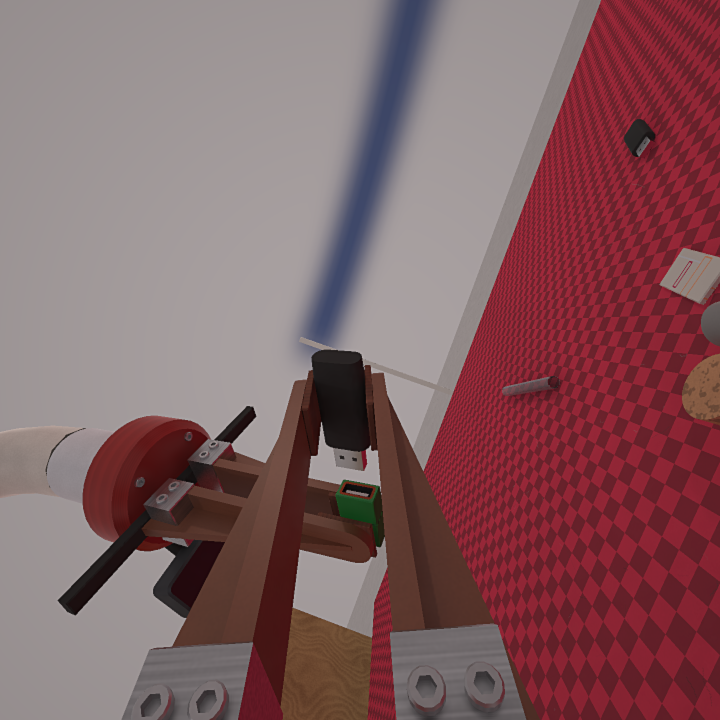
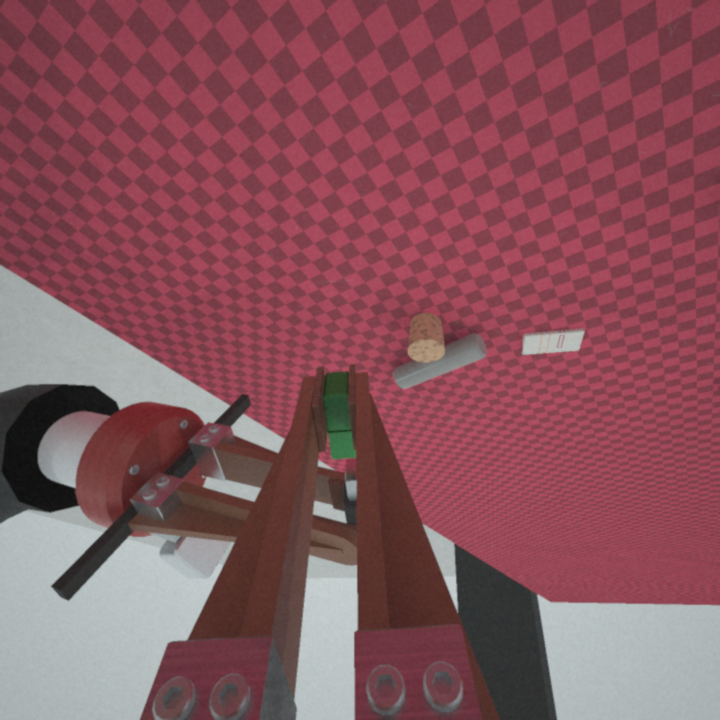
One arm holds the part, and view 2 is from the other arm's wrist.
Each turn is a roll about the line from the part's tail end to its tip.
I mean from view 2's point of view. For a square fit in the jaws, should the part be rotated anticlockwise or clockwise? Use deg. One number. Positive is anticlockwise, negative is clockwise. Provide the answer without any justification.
-20

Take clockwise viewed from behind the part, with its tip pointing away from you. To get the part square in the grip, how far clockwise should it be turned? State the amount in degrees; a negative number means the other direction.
-20

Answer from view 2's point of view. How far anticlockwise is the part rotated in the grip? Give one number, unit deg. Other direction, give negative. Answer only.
20

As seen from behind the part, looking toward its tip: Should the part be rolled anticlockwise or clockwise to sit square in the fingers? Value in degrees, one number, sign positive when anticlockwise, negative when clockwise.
20
